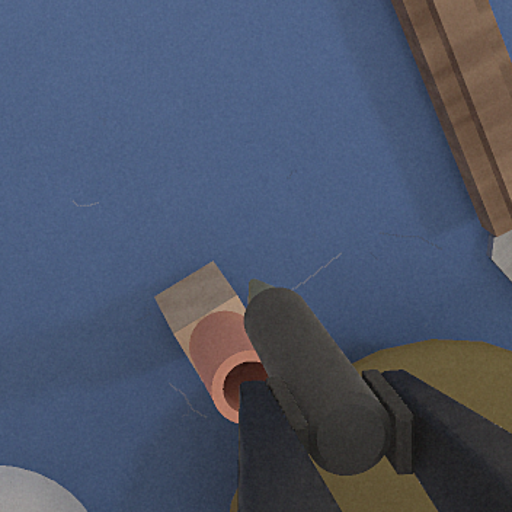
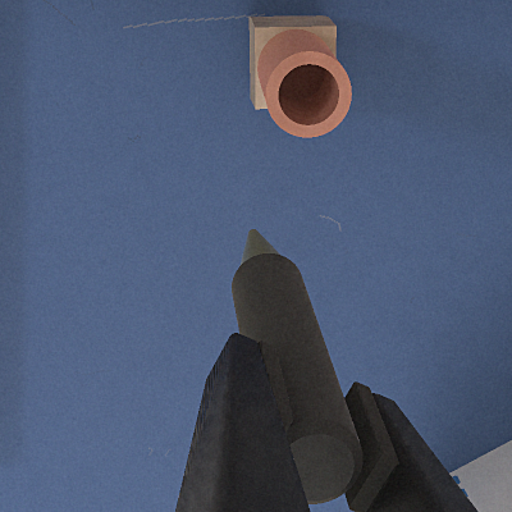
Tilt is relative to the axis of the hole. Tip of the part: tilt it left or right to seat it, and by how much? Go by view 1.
Left by 3°
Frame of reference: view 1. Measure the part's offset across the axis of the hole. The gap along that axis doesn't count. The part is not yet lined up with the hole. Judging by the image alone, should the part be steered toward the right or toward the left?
Toward the right
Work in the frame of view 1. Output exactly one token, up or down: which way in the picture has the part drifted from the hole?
up
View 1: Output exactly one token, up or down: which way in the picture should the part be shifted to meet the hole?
down
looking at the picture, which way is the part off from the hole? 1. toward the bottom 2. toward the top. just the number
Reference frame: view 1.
2
